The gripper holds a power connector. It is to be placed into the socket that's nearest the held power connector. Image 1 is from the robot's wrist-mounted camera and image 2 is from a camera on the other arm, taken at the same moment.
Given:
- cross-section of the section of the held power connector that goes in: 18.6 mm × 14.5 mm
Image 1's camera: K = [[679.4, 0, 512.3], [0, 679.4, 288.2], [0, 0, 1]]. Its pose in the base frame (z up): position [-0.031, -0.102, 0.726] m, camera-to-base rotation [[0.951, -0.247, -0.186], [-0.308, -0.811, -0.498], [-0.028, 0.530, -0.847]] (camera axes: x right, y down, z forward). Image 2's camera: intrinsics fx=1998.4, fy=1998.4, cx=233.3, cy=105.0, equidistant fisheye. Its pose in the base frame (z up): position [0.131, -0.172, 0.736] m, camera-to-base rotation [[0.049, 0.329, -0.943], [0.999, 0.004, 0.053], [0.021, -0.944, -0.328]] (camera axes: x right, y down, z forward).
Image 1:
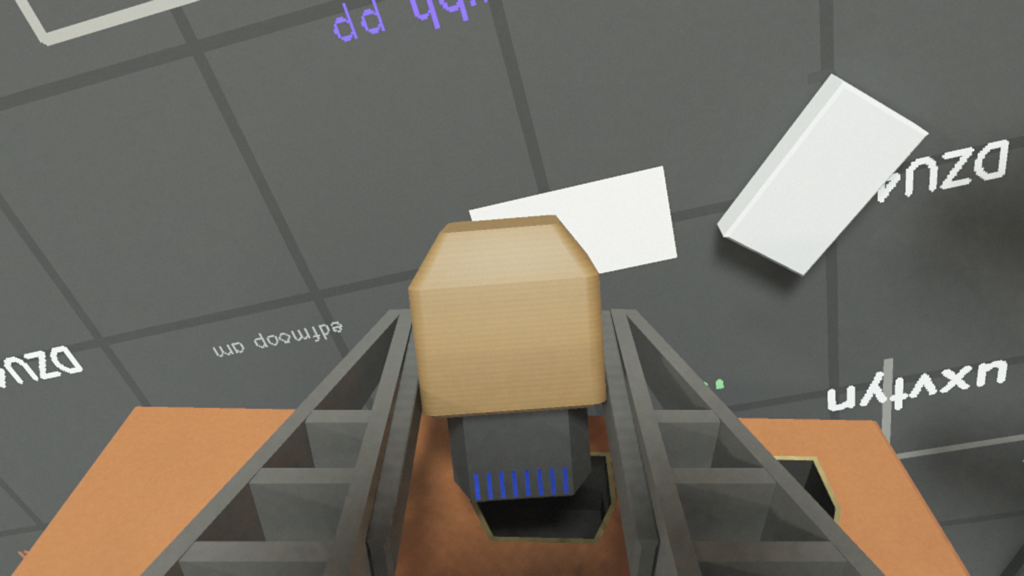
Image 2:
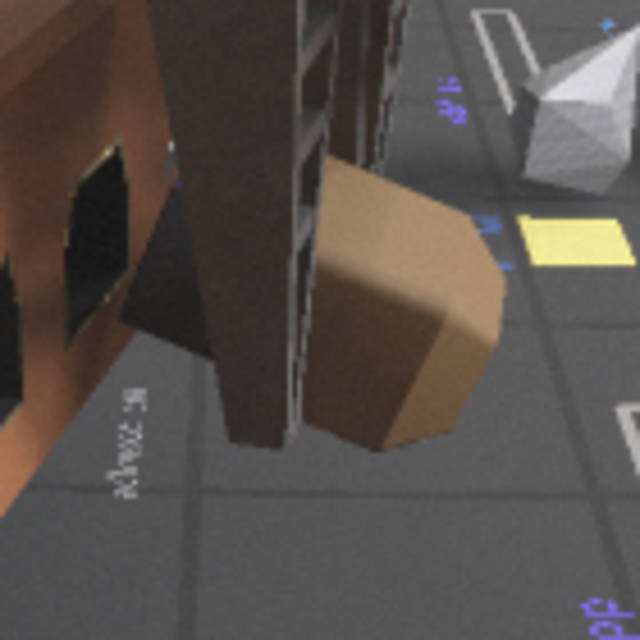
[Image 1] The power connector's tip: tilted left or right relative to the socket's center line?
right
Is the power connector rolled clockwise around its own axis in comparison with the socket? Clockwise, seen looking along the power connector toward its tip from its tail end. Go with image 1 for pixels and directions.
no
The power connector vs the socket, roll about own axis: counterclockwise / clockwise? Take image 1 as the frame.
counterclockwise
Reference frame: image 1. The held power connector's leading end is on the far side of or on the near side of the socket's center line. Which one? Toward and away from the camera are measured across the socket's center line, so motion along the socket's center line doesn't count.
near side
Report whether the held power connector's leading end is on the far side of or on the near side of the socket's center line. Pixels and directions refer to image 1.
near side
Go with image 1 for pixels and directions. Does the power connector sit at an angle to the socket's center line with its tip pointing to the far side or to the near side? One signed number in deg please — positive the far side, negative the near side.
-20
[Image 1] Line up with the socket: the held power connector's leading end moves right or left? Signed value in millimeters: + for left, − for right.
-2.9
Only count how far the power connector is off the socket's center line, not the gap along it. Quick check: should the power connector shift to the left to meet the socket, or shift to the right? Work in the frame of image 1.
It should shift to the right.
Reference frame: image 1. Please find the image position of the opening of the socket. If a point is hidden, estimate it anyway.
(543, 493)
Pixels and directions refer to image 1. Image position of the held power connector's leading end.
(522, 472)
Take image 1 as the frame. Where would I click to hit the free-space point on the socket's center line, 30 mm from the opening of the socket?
(549, 321)
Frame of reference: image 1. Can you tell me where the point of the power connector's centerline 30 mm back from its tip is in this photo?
(503, 257)
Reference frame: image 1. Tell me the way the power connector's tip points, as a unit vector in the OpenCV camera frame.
[0.08, 0.98, 0.20]
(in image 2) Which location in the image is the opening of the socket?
(97, 236)
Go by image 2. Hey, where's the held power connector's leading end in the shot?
(161, 219)
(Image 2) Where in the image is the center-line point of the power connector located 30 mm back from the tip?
(438, 337)
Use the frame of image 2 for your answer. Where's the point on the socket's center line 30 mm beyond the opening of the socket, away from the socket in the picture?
(395, 274)
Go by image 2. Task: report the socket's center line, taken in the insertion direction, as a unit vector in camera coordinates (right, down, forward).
[-0.97, -0.11, 0.24]
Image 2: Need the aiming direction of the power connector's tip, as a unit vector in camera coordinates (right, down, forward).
[-0.92, -0.39, 0.03]
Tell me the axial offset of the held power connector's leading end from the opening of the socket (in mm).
5.7 mm
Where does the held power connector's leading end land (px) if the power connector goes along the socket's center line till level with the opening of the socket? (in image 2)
(107, 212)
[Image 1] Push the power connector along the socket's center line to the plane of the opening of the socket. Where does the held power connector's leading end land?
(522, 500)
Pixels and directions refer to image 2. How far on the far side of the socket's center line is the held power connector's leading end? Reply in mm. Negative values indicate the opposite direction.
2.1
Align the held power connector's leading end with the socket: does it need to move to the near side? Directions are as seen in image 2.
yes
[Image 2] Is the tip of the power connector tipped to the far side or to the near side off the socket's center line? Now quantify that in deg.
near side, 13°
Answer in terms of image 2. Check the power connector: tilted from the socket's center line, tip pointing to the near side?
yes
